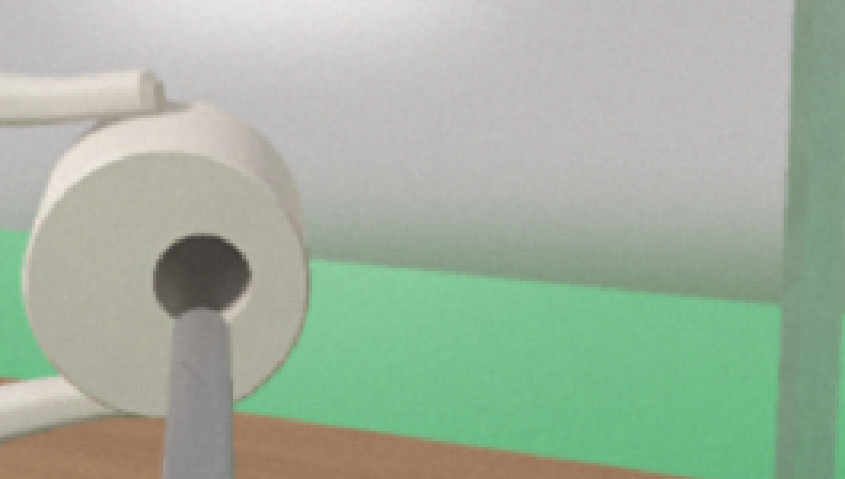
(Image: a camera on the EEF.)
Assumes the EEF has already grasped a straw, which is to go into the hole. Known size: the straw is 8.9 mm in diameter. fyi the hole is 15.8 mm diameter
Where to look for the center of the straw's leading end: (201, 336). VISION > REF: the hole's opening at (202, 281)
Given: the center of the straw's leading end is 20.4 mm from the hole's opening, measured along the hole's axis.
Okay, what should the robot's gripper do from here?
It's lined up and straight, so slide it straight in.
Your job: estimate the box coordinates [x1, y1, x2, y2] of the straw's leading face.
[171, 308, 230, 363]
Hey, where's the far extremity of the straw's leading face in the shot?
(199, 364)
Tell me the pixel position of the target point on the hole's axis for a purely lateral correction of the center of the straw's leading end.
(200, 324)
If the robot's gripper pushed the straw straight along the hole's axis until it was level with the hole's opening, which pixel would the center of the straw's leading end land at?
(203, 292)
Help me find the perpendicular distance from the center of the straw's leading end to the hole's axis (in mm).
2 mm
